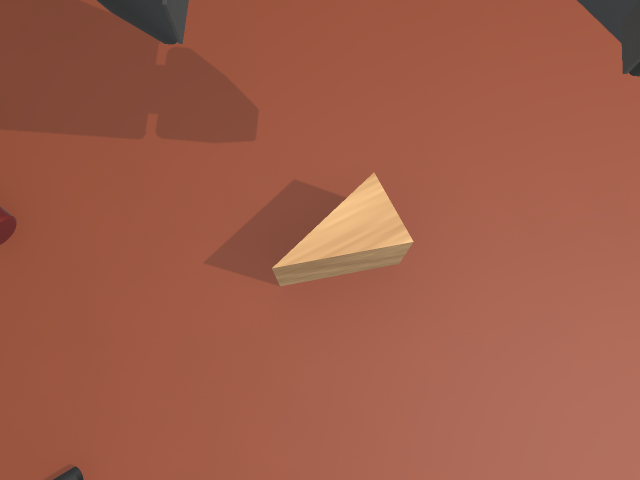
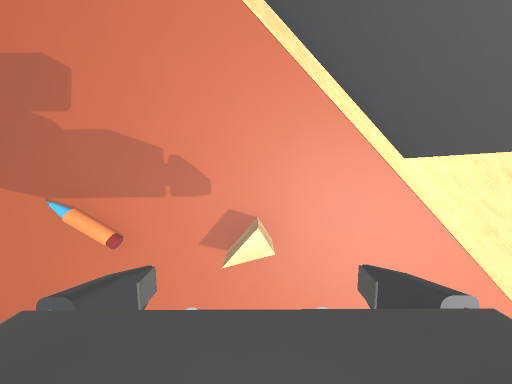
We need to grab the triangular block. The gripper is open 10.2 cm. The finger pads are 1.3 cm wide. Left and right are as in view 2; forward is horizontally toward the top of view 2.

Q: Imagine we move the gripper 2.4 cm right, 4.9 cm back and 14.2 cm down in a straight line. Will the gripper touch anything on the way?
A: Yes.
